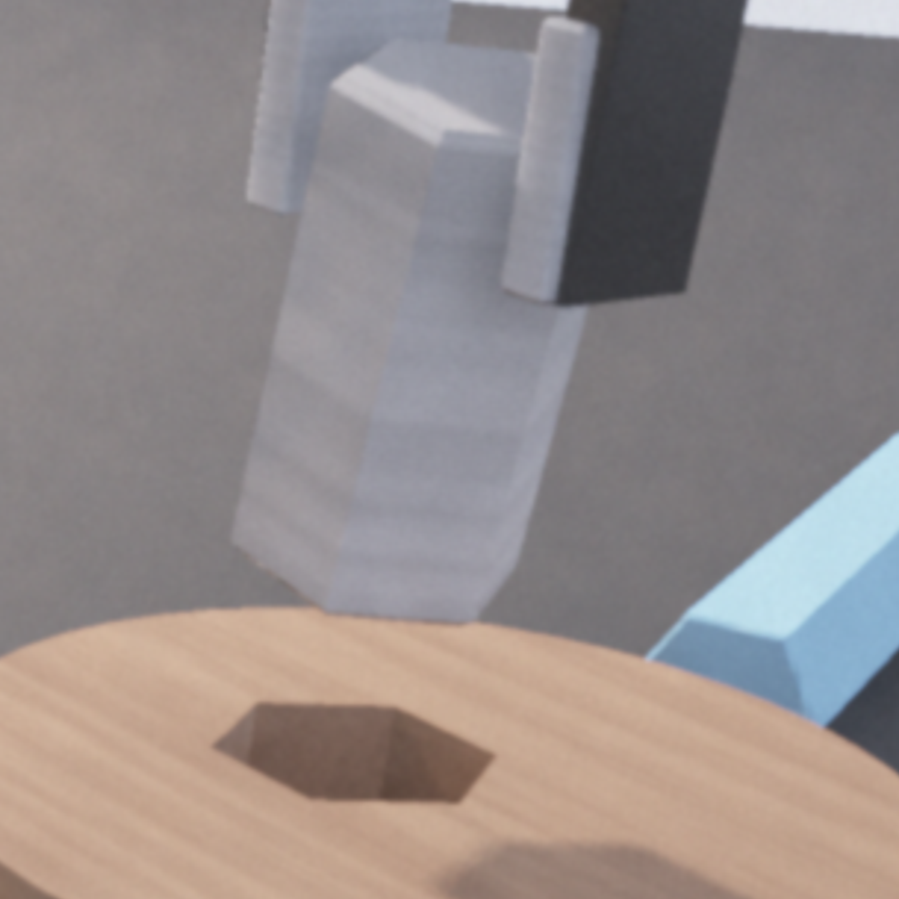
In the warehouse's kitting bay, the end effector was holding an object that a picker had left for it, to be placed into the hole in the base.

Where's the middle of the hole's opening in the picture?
(354, 751)

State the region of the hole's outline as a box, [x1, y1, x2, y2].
[216, 702, 492, 803]

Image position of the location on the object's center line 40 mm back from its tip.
(468, 173)

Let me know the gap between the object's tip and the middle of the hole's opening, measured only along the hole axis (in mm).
21.7 mm

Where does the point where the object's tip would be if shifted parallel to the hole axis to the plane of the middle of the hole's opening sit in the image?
(341, 769)

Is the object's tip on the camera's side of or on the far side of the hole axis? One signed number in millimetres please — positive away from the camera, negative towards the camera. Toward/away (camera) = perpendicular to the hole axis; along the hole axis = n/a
-5.5

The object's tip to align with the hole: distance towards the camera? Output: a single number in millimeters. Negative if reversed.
-5.5

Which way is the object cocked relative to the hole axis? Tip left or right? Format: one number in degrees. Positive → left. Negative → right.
5

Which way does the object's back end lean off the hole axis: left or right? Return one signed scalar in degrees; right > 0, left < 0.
5

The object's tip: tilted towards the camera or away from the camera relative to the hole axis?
away

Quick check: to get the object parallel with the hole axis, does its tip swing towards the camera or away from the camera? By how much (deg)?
towards, 8°

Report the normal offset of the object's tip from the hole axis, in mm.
5.6 mm
